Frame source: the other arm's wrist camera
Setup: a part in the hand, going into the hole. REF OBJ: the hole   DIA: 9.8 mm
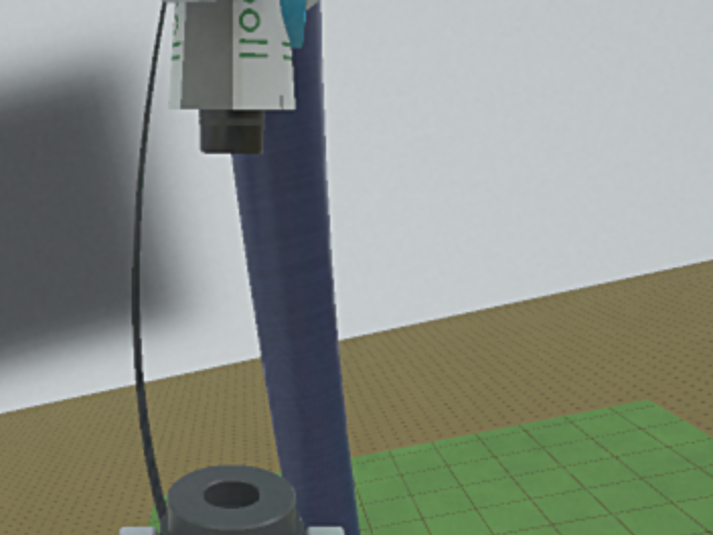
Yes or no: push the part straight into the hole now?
Yes. It's lined up and straight, so guide it straight in.
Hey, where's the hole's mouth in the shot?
(231, 493)
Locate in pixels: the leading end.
(231, 152)
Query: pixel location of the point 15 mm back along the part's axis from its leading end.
(231, 19)
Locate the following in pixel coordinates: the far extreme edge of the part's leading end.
(231, 151)
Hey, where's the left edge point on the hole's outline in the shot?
(203, 493)
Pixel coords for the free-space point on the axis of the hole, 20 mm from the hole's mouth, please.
(231, 383)
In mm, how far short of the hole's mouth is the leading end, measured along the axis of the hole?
53.0 mm
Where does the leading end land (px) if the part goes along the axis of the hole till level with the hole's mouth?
(231, 493)
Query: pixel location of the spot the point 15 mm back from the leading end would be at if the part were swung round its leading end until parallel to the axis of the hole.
(231, 19)
